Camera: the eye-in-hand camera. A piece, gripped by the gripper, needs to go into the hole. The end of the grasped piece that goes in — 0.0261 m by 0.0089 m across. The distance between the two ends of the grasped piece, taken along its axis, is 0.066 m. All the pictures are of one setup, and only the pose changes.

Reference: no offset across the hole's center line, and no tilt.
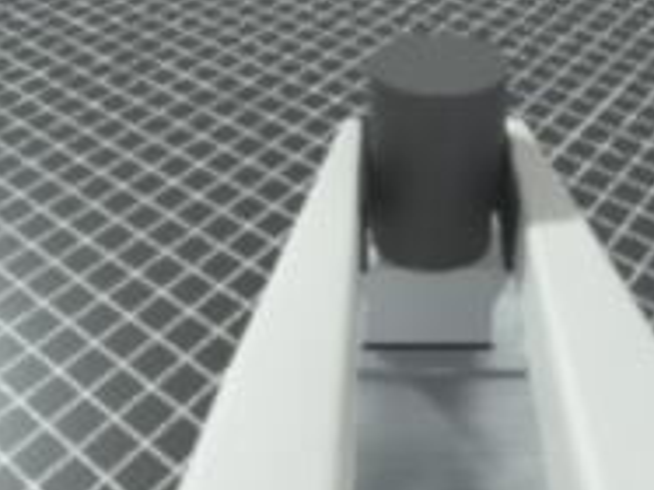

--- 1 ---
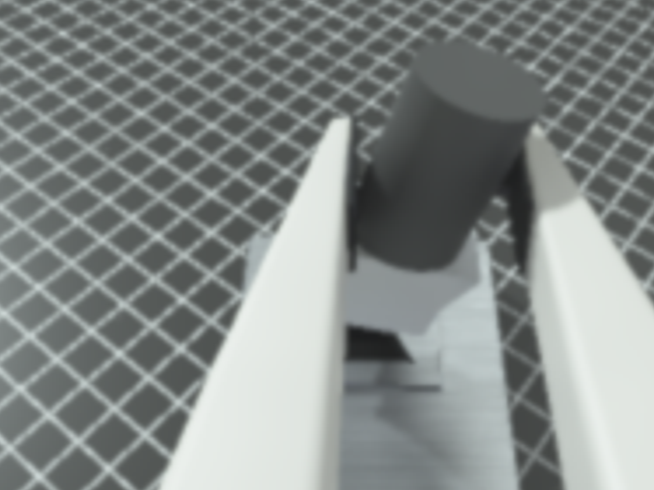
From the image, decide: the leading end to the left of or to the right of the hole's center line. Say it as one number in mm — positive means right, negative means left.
2.5

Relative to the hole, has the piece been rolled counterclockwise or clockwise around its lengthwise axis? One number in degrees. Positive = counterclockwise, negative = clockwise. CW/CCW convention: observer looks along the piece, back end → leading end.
-1
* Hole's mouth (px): (350, 341)
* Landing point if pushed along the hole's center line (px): (362, 339)
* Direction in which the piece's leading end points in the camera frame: [-0.30, 0.70, 0.64]

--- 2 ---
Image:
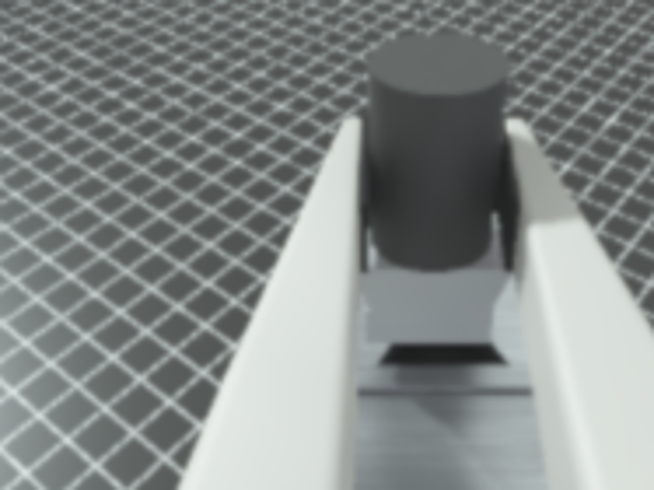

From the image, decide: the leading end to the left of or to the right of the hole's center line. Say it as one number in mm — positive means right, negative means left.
-3.5

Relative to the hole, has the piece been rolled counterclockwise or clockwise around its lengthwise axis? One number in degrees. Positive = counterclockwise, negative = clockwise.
0
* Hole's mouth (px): (442, 346)
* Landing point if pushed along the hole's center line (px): (426, 345)
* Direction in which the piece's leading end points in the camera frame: [0.00, 0.79, 0.61]

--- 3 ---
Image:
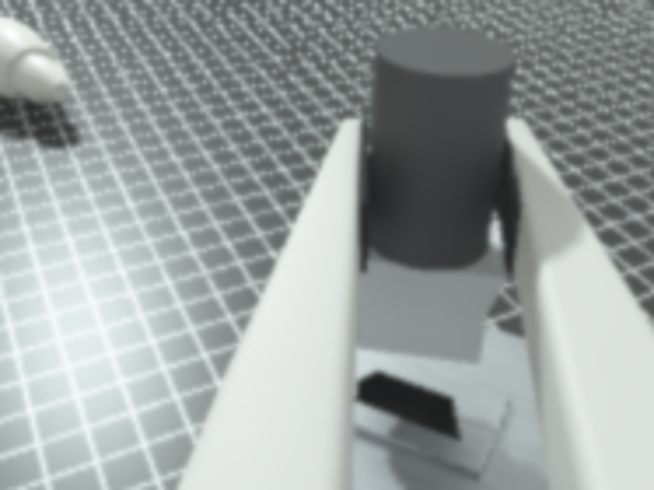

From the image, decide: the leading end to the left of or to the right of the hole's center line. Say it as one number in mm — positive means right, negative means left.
1.4

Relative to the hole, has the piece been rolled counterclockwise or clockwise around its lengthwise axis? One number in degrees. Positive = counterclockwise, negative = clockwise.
16
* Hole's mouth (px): (405, 399)
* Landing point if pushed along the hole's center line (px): (413, 382)
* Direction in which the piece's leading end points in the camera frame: [-0.05, 0.86, 0.51]

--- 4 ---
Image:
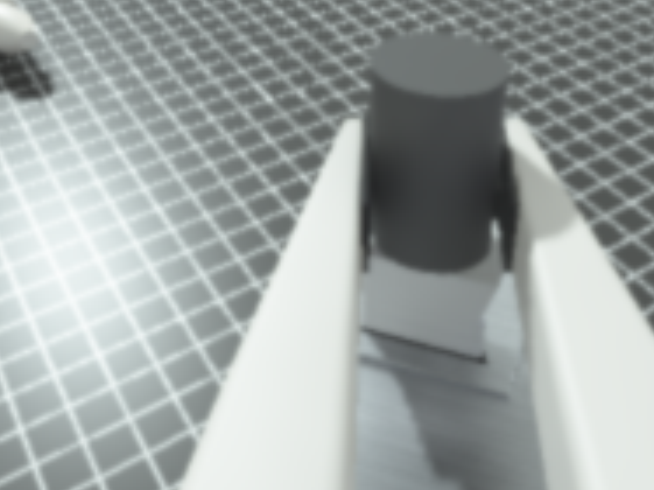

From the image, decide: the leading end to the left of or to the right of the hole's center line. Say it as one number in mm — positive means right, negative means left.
-0.2

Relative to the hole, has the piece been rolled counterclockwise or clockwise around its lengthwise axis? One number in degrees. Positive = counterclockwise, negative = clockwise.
0
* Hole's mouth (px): (428, 328)
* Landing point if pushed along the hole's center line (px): (427, 328)
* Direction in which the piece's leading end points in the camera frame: [0.00, 0.79, 0.61]

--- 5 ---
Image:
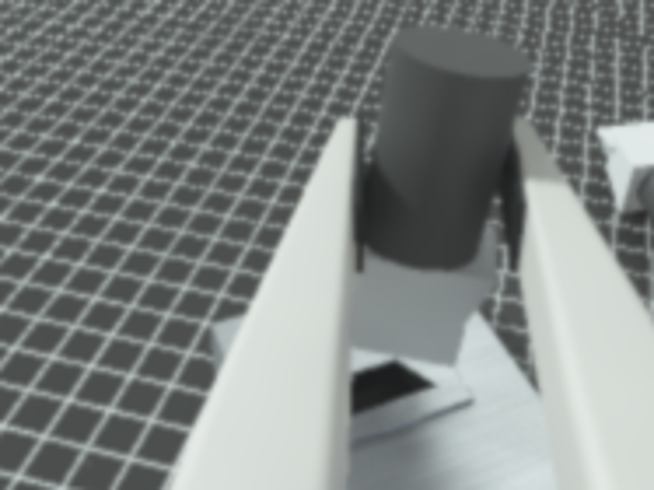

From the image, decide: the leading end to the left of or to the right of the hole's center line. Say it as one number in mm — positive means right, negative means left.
4.4

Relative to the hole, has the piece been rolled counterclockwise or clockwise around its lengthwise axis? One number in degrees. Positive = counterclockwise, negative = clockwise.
-30
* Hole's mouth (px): (368, 388)
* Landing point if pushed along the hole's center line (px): (389, 380)
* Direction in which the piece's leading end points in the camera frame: [-0.17, 0.85, 0.49]

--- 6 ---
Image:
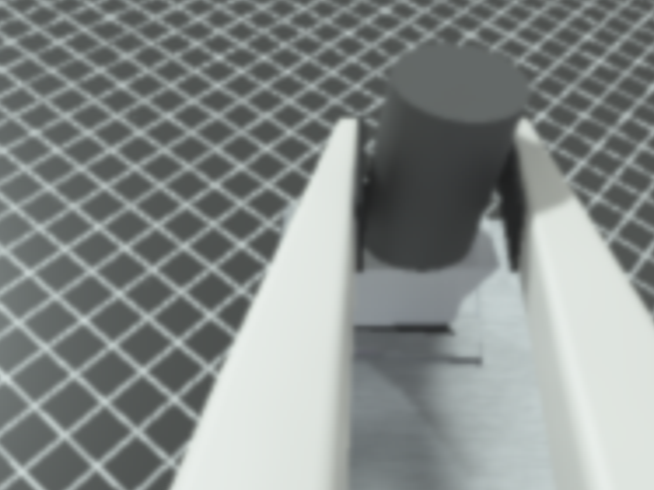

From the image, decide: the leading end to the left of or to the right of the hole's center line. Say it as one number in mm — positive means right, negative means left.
0.5

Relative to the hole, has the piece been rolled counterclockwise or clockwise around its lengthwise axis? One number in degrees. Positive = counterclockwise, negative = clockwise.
9
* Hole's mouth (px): (389, 311)
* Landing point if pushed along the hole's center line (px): (392, 310)
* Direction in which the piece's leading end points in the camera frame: [-0.16, 0.70, 0.70]

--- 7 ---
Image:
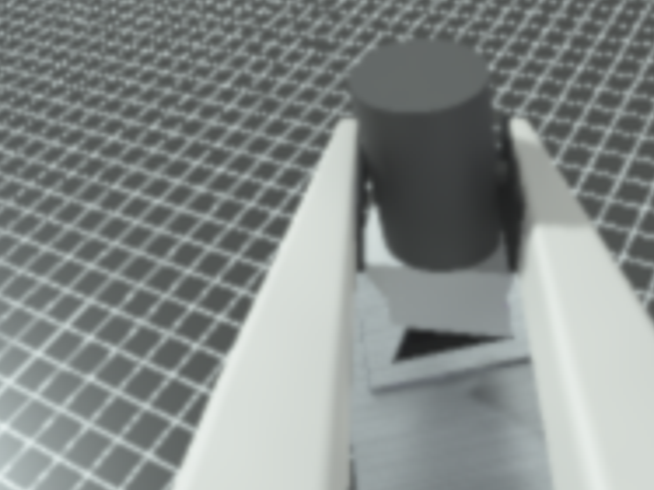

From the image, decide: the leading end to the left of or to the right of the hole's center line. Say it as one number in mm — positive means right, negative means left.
1.7

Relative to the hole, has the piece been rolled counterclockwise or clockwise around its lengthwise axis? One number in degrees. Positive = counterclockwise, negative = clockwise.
-21
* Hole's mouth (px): (448, 333)
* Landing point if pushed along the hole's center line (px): (459, 349)
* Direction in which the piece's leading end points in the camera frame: [0.14, 0.73, 0.67]
